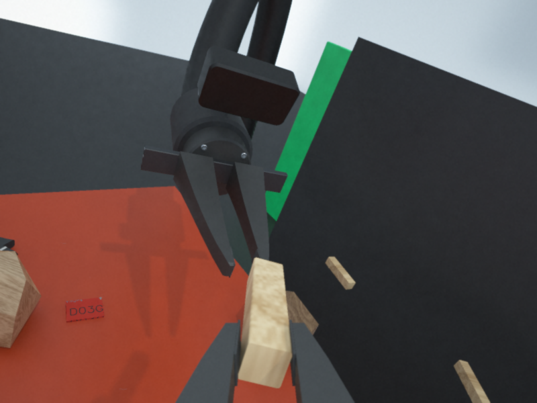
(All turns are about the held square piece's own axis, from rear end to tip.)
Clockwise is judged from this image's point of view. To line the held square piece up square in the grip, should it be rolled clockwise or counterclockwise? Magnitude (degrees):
16° counterclockwise
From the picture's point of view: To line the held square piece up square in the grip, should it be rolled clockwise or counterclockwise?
counterclockwise
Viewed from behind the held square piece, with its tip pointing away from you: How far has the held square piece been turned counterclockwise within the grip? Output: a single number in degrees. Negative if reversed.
-16
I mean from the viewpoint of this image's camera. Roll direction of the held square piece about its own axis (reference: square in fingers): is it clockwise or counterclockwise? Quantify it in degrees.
16° clockwise
